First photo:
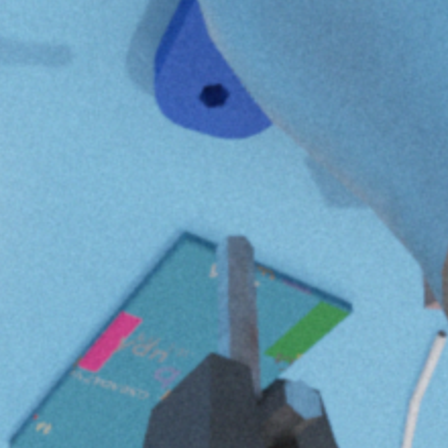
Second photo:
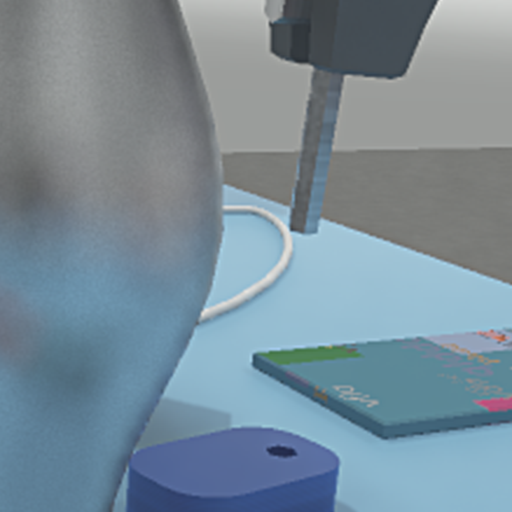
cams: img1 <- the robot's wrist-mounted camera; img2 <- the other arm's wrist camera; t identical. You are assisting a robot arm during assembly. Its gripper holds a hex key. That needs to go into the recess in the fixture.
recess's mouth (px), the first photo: (214, 96)
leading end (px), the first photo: (235, 245)
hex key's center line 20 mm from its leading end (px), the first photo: (238, 343)
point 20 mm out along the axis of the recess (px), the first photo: (222, 160)
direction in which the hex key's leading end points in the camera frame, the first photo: [-0.05, -0.79, 0.61]
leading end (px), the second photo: (302, 230)
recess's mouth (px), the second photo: (281, 451)
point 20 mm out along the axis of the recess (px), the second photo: (292, 349)
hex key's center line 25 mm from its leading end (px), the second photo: (326, 88)
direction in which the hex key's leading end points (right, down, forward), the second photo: [-0.12, 0.92, 0.39]
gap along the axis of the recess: 41.9 mm
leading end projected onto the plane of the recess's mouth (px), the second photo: (278, 452)
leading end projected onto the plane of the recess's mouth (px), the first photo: (215, 93)
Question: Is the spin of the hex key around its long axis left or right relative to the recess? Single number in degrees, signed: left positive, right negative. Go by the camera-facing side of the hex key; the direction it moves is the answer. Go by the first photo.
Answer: -7.9
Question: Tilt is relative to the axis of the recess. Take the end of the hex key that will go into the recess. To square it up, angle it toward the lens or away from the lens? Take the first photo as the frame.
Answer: Toward the lens
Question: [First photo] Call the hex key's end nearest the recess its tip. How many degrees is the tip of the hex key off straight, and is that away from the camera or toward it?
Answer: 2.1°, away from the camera
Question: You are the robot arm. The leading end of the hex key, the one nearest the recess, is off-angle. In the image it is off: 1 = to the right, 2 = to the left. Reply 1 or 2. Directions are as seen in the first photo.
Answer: 1
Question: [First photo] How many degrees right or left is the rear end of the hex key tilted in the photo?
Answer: 4.0° left.
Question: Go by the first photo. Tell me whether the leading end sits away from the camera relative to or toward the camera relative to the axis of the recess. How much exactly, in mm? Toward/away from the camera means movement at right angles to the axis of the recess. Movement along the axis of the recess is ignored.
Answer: toward, 0.6 mm
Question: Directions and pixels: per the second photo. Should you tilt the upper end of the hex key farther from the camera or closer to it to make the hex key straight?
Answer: farther
